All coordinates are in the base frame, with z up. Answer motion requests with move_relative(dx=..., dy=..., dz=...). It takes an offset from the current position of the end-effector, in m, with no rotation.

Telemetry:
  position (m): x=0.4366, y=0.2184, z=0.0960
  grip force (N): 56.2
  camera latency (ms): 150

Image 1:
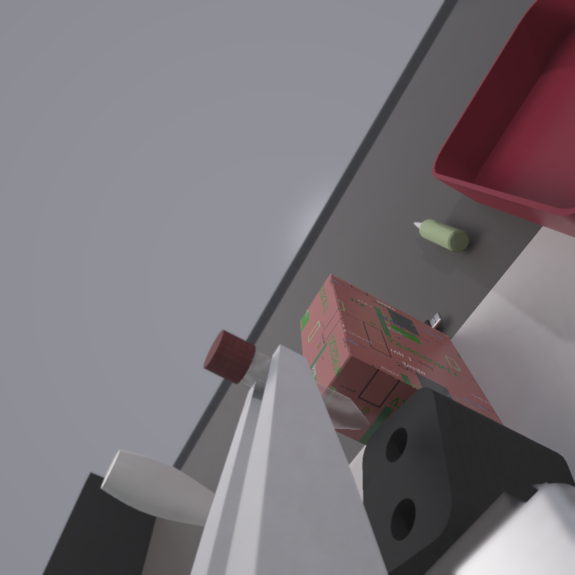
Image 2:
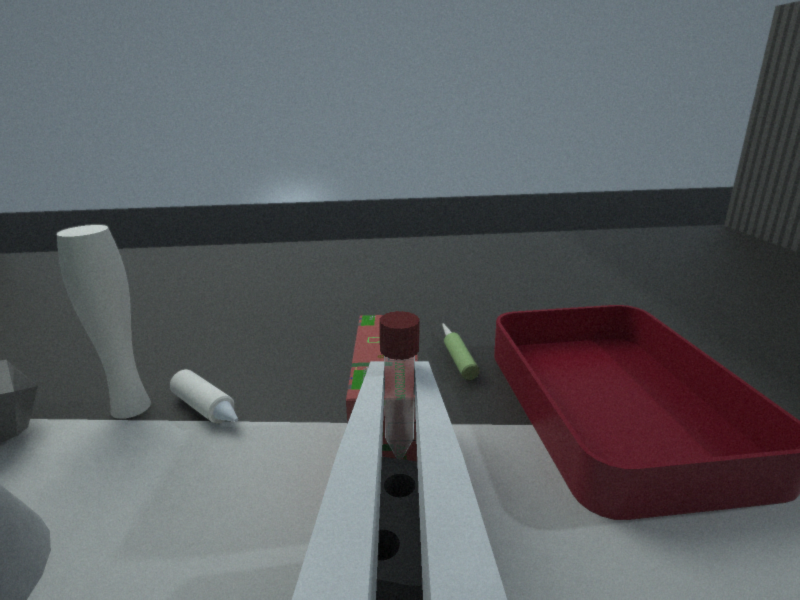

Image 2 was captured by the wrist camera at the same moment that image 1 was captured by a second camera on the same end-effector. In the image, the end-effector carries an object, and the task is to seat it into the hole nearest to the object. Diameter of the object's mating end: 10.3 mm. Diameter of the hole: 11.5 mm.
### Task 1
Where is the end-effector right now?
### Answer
x=0.4366, y=0.2184, z=0.0960
